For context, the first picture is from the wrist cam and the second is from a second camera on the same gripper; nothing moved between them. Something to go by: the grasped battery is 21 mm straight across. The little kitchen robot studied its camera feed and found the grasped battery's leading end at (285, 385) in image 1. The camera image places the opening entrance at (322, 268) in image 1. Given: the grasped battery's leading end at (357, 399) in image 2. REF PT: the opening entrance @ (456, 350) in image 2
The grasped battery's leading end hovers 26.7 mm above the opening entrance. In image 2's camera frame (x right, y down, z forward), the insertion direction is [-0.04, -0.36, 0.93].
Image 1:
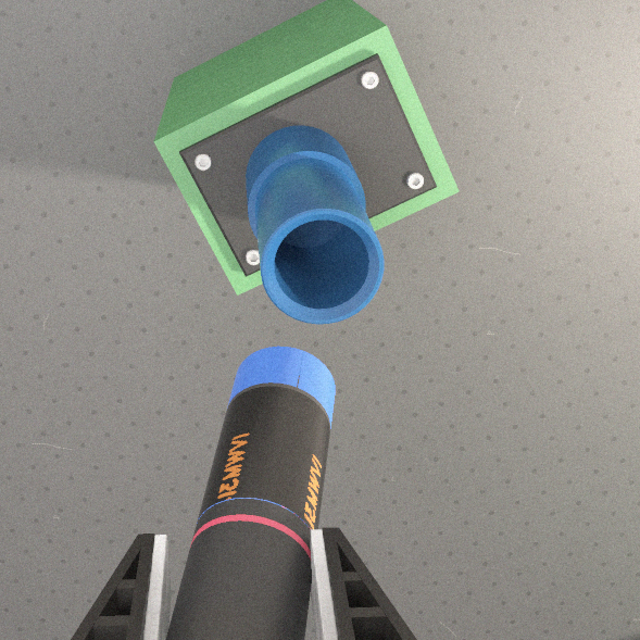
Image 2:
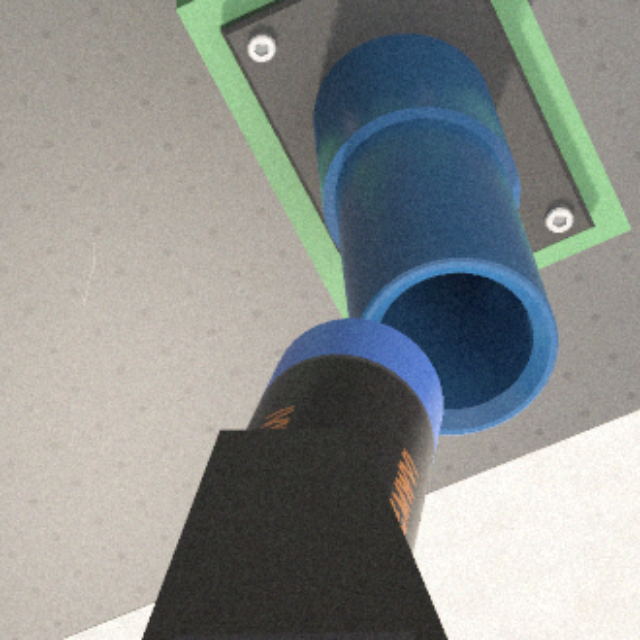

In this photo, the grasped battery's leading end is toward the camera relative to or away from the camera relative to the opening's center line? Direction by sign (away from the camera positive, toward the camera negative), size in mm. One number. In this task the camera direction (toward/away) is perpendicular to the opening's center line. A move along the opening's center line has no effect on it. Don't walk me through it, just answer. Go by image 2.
-12.7
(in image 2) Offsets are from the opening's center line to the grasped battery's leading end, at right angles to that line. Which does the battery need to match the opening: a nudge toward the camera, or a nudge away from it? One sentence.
It needs a nudge away from the camera.
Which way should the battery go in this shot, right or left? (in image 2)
It should go right.
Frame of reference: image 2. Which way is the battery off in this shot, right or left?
It's off to the left.
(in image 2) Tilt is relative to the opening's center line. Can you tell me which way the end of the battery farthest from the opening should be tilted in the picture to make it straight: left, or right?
Right
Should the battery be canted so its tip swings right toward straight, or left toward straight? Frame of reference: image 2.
Left
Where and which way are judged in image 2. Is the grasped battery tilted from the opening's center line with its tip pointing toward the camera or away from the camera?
Away
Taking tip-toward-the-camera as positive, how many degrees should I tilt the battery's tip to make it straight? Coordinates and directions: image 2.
12 degrees
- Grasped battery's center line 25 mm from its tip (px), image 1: (268, 471)
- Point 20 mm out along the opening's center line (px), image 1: (331, 302)
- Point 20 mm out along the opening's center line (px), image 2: (476, 435)
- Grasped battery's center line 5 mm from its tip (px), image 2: (351, 416)
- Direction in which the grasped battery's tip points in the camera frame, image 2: [0.17, -0.18, 0.97]
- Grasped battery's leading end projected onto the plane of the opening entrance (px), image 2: (343, 288)
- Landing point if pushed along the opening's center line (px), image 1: (278, 331)
